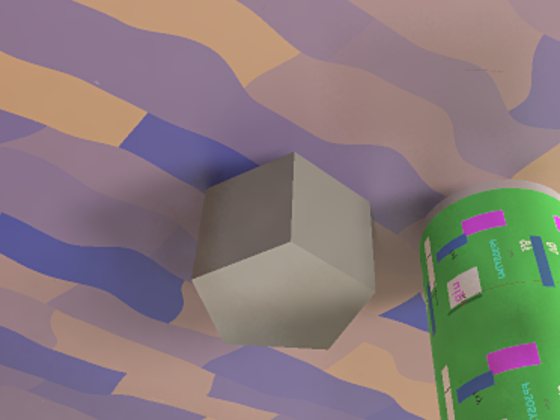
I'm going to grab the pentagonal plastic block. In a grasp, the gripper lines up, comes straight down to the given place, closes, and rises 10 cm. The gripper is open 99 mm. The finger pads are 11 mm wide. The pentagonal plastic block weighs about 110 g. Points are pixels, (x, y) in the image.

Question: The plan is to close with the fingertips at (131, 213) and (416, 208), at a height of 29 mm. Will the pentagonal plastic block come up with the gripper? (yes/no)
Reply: no
